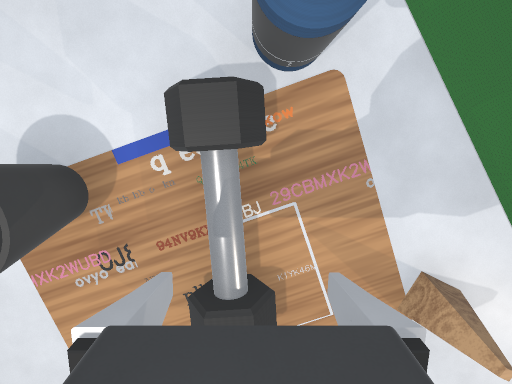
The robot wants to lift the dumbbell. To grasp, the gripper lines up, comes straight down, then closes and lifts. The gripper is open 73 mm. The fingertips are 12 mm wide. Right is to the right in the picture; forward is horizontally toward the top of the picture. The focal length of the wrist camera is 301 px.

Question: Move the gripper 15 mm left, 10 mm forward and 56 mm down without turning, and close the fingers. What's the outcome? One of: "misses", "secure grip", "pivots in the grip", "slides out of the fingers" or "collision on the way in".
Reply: slides out of the fingers

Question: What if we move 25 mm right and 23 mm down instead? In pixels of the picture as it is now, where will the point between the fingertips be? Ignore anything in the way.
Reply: [296, 262]

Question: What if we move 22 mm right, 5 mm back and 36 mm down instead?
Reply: [287, 262]

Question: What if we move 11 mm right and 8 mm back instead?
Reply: [274, 299]

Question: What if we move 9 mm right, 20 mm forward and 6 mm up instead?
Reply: [270, 248]
